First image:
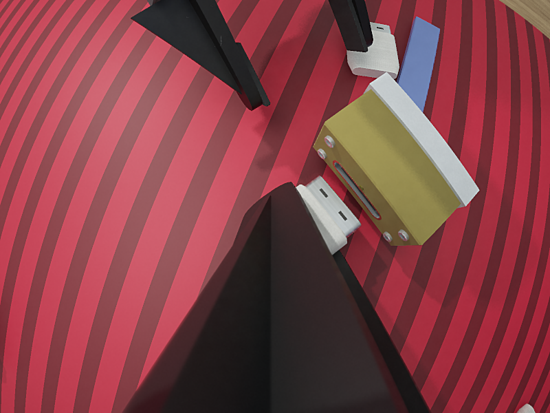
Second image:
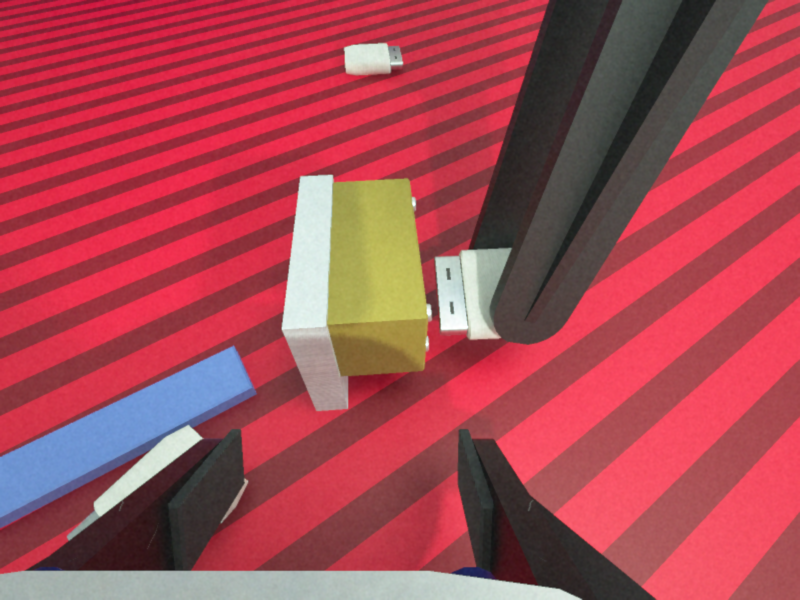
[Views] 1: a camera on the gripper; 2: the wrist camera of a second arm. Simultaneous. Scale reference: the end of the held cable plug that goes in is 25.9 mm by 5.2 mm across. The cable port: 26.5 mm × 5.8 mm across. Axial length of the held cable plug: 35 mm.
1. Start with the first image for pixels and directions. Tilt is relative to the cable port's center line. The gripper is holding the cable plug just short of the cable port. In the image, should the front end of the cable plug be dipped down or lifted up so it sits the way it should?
up
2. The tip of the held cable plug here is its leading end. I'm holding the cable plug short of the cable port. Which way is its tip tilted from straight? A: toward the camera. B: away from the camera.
B
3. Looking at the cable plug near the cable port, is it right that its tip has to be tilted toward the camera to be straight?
Yes
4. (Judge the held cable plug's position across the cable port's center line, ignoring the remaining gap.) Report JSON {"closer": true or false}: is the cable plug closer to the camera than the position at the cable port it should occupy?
{"closer": false}
